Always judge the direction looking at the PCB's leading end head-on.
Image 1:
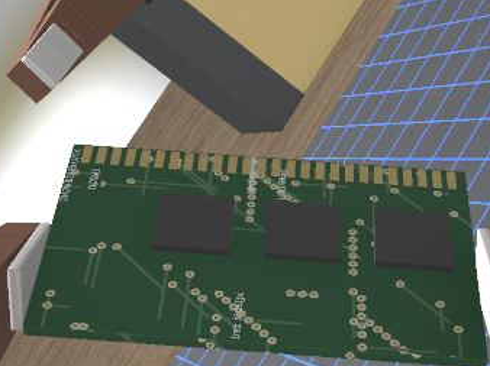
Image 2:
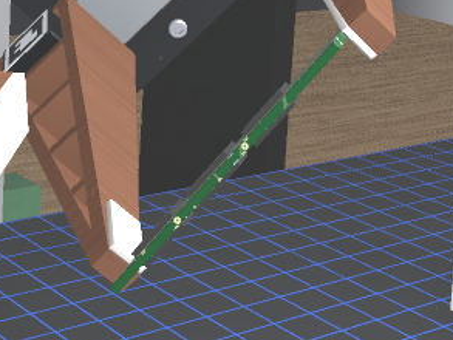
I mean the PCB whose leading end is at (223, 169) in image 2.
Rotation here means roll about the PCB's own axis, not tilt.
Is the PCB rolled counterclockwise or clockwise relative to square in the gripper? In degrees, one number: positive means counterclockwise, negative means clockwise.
5
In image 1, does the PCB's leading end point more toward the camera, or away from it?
Away
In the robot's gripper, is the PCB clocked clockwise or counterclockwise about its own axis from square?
Counterclockwise
